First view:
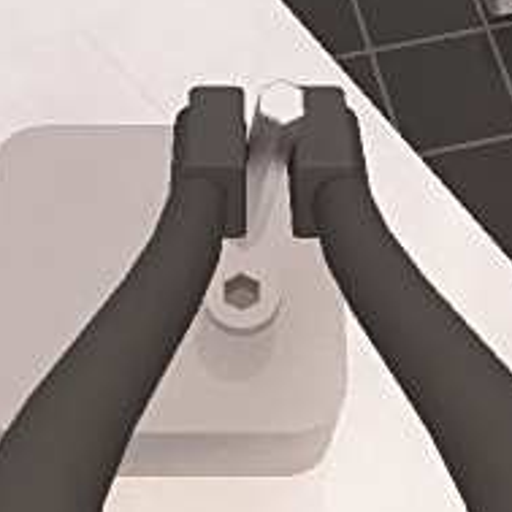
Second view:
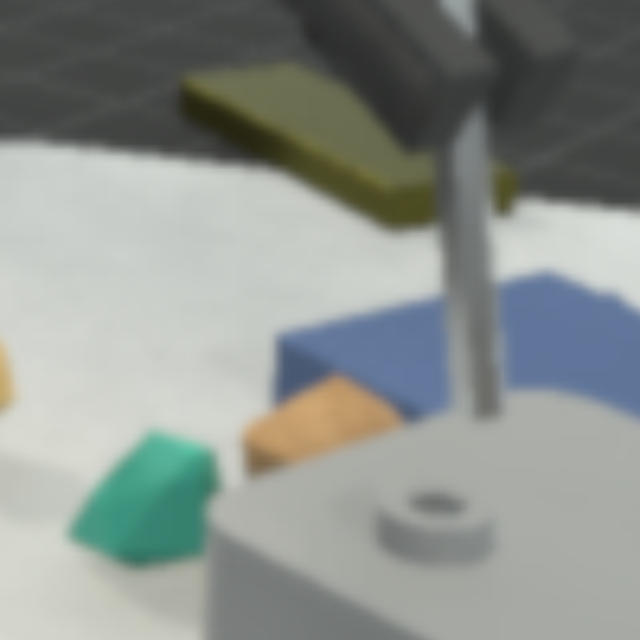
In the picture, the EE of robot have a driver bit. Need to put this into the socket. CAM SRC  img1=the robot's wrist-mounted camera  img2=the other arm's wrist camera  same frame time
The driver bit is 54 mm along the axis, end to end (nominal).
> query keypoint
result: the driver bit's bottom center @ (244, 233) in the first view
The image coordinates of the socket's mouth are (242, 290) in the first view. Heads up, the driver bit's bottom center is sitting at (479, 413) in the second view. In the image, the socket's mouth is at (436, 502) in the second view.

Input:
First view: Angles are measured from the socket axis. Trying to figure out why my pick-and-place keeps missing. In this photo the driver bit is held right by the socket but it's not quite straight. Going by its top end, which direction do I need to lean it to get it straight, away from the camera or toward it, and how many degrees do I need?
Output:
Away from the camera, 7°

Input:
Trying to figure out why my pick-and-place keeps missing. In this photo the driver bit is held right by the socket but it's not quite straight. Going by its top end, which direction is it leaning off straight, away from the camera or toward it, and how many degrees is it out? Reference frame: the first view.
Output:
Toward the camera, 7°

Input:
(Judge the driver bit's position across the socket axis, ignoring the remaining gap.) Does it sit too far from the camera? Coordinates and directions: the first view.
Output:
Yes.

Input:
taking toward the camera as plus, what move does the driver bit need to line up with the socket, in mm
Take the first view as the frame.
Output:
+4.9 mm

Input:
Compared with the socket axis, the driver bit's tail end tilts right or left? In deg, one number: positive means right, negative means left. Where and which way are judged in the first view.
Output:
4
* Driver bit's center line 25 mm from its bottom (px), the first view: (258, 181)
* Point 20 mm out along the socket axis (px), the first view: (243, 241)
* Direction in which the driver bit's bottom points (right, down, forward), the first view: [-0.07, 0.35, 0.94]
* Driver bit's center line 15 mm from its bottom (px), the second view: (468, 267)
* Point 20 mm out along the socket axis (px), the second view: (449, 316)
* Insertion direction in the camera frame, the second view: [-0.03, 0.98, 0.19]
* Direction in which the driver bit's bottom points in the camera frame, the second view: [0.10, 0.99, 0.13]
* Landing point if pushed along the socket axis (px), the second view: (472, 520)
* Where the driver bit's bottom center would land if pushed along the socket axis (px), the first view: (243, 261)

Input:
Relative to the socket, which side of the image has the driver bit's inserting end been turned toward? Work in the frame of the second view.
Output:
Right

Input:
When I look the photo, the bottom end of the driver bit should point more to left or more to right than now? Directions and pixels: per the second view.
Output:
left
